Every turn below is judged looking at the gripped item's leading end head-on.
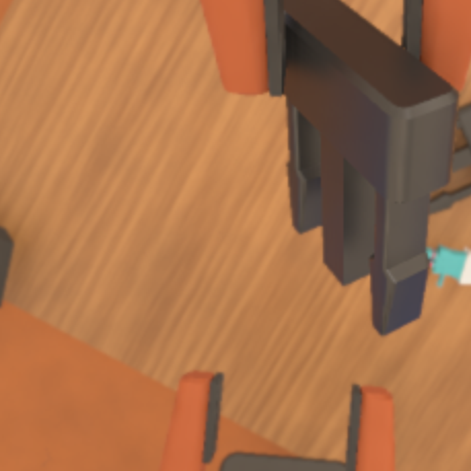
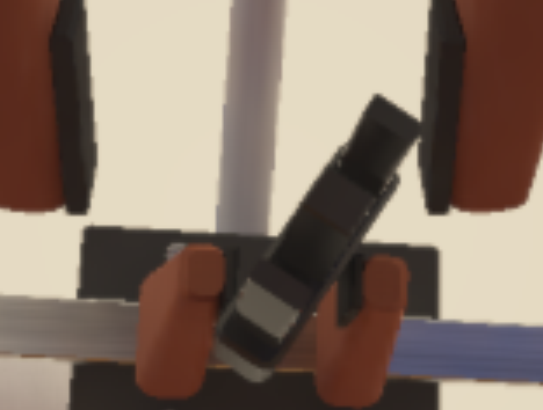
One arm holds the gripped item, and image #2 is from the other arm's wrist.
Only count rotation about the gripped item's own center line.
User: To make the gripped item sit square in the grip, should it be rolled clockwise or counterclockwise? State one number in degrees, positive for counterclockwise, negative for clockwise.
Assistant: 31
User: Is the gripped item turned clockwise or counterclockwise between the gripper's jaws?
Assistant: clockwise
